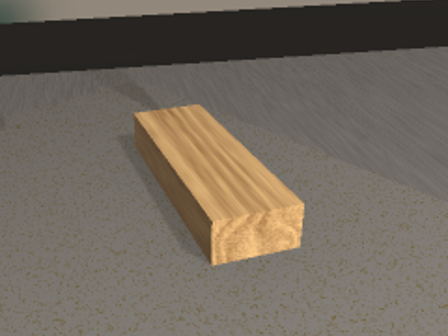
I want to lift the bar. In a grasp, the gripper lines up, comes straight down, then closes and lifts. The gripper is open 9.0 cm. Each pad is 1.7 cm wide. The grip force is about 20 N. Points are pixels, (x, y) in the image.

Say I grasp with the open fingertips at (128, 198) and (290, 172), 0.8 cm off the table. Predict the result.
It's held firmly, and lifts cleanly.
